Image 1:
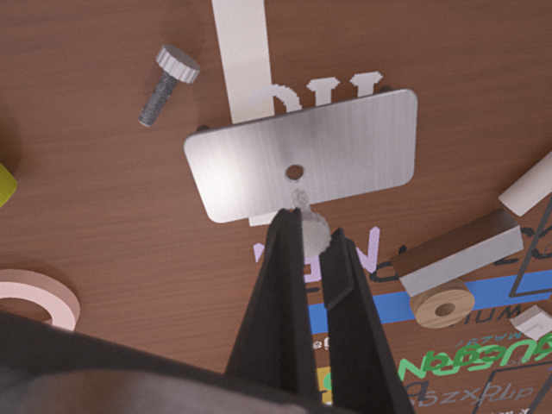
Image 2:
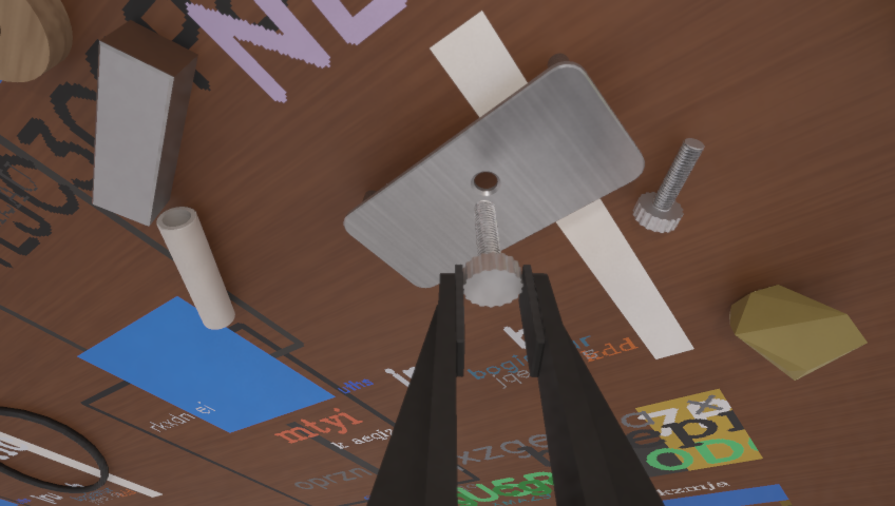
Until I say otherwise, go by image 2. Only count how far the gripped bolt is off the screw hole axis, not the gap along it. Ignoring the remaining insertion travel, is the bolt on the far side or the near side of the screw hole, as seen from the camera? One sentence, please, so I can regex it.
It is on the near side.
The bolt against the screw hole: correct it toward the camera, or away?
away
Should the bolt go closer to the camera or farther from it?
Farther
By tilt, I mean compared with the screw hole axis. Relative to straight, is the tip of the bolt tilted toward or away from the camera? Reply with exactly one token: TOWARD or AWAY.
TOWARD
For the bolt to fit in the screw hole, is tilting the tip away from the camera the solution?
Yes
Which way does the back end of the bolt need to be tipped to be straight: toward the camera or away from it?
The back end needs to be tipped toward the camera.
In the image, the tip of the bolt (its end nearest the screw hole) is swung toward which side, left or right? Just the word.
left
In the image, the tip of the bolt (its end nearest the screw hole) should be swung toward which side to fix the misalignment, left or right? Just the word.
right
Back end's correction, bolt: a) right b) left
b
